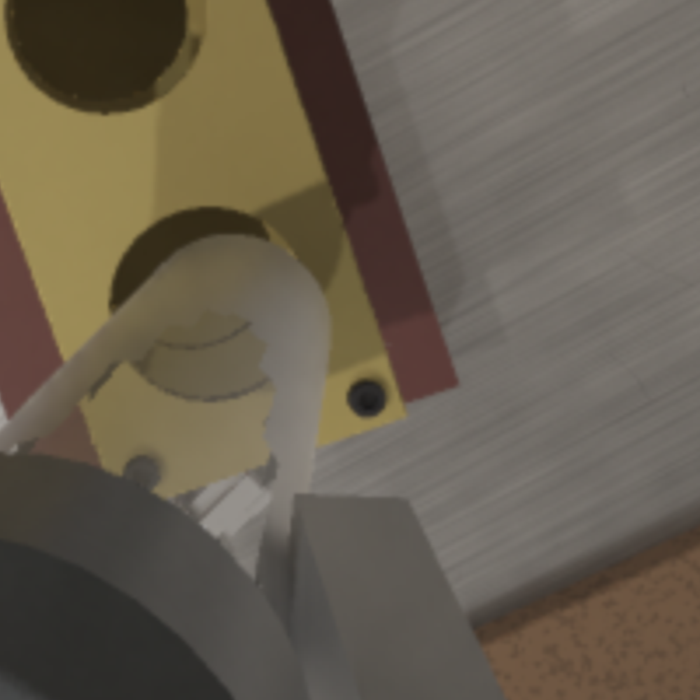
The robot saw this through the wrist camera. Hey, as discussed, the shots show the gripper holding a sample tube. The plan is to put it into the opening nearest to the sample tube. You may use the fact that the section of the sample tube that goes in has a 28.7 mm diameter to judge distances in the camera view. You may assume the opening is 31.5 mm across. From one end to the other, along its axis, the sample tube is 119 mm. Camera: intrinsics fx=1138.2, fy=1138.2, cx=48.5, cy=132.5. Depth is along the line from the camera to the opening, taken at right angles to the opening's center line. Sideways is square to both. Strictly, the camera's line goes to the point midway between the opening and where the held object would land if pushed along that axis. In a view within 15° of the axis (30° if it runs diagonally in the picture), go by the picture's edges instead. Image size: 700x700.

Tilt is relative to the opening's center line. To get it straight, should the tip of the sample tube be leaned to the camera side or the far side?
Lean it 8° to the camera side.
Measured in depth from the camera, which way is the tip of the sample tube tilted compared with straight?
Away from the camera
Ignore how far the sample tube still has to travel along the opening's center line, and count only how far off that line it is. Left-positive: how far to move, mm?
2 mm
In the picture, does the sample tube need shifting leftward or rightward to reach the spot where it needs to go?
It needs shifting leftward.
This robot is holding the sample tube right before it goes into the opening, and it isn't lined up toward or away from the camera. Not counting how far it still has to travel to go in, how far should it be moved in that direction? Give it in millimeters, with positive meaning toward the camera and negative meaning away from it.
+3 mm
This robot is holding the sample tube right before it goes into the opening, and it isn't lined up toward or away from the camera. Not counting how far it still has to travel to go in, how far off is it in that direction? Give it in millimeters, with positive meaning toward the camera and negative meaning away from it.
-3 mm
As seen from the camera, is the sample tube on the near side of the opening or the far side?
far
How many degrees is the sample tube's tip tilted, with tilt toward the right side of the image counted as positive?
12°
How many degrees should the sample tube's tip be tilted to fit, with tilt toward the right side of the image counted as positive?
-12°
